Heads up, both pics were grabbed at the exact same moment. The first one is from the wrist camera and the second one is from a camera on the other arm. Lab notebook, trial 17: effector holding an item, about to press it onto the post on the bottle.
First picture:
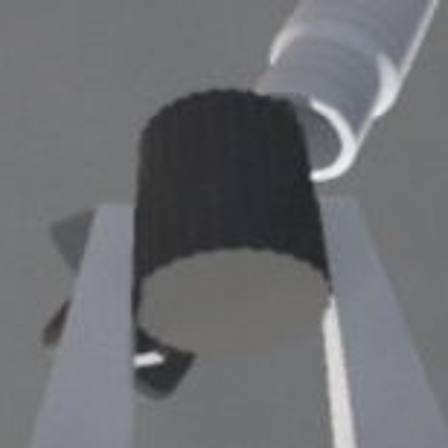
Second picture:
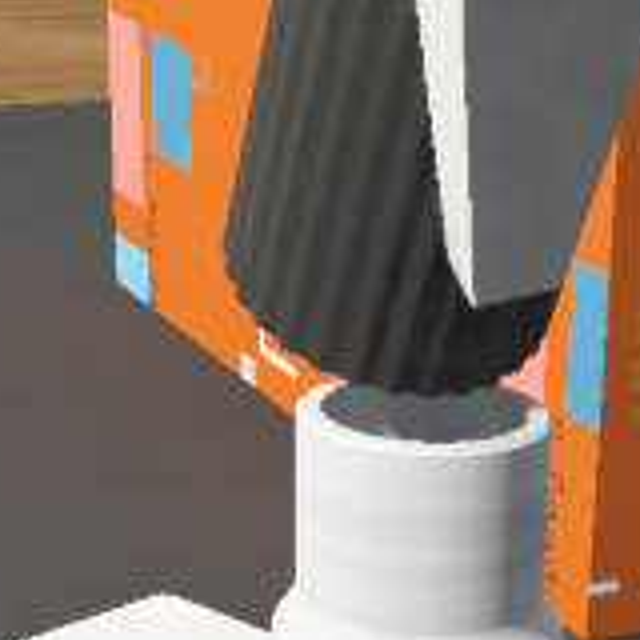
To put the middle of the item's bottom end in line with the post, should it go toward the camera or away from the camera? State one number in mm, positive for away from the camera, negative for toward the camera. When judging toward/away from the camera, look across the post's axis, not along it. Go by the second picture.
-8.2
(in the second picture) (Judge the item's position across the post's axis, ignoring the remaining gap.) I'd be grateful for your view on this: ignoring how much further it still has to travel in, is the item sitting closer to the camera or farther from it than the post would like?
farther
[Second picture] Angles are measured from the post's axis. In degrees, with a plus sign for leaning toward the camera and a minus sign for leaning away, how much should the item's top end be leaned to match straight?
-26°
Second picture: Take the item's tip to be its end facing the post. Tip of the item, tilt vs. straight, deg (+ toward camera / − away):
-26°
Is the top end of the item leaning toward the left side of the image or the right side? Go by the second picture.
Right side
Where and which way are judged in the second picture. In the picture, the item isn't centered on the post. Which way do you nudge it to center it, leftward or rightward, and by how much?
Rightward, 2.9 mm
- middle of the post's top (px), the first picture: (295, 137)
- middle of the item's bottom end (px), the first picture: (222, 147)
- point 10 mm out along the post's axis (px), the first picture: (269, 179)
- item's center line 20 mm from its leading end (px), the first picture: (228, 248)
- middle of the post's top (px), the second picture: (425, 409)
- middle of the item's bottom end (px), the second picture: (388, 278)
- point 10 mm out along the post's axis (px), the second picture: (429, 271)
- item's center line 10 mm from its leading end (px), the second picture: (418, 170)
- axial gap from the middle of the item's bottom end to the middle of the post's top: 7.2 mm
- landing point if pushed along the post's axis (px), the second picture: (386, 373)
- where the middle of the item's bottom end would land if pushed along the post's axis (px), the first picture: (242, 118)
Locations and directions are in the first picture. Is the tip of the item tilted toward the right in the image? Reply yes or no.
no
